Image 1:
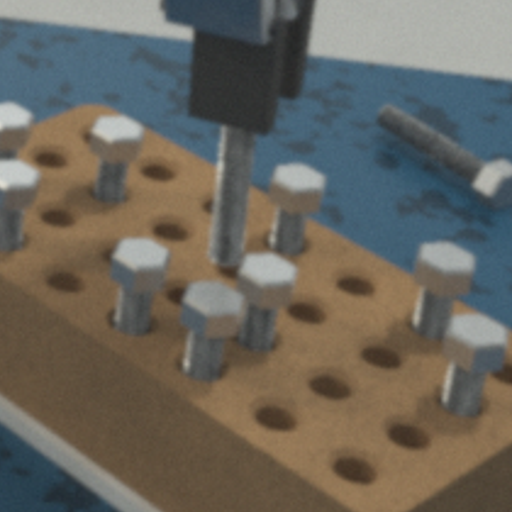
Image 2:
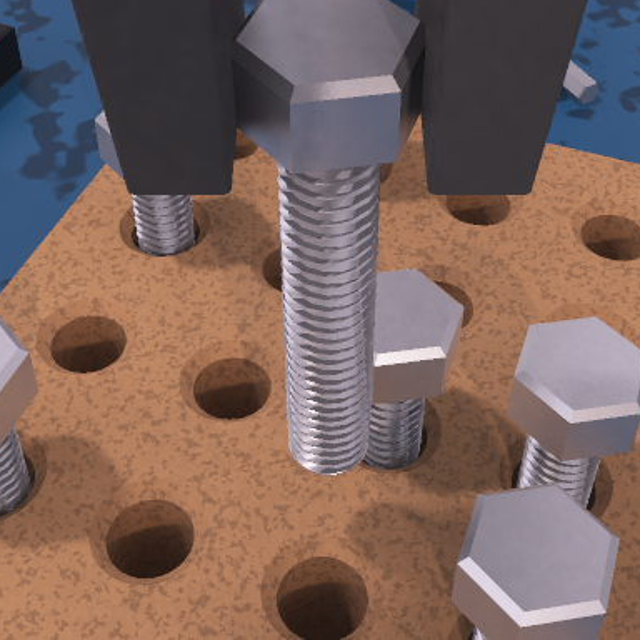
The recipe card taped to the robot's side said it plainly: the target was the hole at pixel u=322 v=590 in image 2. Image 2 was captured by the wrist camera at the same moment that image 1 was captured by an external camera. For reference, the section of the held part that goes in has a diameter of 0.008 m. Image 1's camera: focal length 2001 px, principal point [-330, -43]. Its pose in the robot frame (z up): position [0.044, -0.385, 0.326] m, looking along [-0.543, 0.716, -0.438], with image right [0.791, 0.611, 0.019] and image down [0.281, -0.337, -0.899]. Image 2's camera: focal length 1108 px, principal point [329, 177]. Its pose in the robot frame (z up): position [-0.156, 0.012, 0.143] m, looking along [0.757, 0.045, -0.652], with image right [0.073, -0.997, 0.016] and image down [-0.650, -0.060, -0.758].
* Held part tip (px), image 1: [225, 258]
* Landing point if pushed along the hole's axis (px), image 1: [217, 305]
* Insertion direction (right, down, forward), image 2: [-0.02, 0.76, 0.65]
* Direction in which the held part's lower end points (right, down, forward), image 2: [0.00, 0.72, 0.69]

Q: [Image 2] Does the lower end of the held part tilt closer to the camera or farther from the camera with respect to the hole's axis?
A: Farther

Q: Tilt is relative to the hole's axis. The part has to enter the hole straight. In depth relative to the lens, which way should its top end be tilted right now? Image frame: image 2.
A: Away from the lens
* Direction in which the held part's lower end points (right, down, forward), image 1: [0.01, 0.92, 0.40]
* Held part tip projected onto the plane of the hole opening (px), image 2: [327, 519]
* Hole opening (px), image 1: [186, 293]
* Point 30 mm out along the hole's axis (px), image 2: [326, 403]
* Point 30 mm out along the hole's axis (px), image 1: [202, 189]

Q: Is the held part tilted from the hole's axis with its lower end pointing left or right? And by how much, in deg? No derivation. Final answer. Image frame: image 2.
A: 1° right

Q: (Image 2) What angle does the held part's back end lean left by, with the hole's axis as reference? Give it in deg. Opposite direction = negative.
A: 1

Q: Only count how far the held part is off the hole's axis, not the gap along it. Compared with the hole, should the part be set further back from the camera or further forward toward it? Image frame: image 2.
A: Further forward

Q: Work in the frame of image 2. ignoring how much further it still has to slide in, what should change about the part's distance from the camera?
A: make it closer
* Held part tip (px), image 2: [329, 442]
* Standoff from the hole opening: 0.014 m
